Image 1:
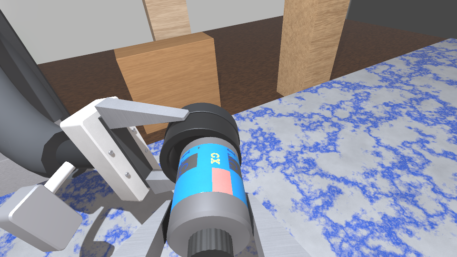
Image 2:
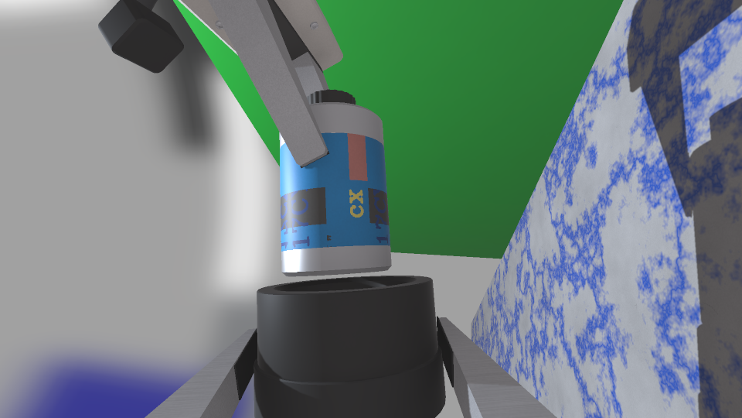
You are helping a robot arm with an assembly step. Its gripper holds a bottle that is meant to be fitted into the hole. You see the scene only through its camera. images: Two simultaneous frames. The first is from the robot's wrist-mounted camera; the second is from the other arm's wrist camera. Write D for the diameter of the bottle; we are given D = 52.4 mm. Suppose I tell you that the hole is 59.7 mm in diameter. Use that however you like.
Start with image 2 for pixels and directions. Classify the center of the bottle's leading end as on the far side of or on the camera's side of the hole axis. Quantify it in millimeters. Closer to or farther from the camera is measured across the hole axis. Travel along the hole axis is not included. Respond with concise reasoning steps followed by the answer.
Image 2: leading end at [337, 272], hole at [346, 282]
Image 1: leading end at [209, 159], hole at [201, 162]
Let g be the gap along the axis, d the offset away from image 2's camera, and s the offset to the right in image 2
s ≈ -3.8 mm
In image 2 it looks 4.9 mm out along the axis: 1.0 g + 0.08 d = 4.9
In image 1 it looks 7.3 mm across the axis (right is positive): 0.89 d + 0.46 s = 7.3
Solving: g = 4.1 mm, d = 10.2 mm
Answer: Far side, 10.2 mm
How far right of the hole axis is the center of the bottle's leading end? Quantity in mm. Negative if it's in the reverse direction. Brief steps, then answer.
Leading end at [337, 272], hole at [346, 282]
Gap along the axis ≈ 4.1 mm
Pushed straight in, it lands at [338, 281]
Its miss has a component of 8.2 px left
Scale that way ≈ 2.16 px/mm
Offset = 8.2 / 2.16 = 3.8 mm
Answer: -3.8
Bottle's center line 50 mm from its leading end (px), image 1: [210, 205]
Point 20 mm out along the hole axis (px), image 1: [200, 178]
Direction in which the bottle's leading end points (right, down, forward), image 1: [-0.08, -0.53, 0.85]
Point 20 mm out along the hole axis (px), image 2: [344, 238]
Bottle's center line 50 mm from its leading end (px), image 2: [333, 172]
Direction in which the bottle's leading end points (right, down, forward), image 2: [0.06, 0.99, -0.15]
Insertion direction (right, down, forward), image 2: [0.06, 0.99, -0.13]
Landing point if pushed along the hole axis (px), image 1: [209, 156]
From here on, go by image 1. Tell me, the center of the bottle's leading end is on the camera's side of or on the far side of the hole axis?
Camera's side
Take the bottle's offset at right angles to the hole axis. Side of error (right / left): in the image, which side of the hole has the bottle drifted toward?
Right
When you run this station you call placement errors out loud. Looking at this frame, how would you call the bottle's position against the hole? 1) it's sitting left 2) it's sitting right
2
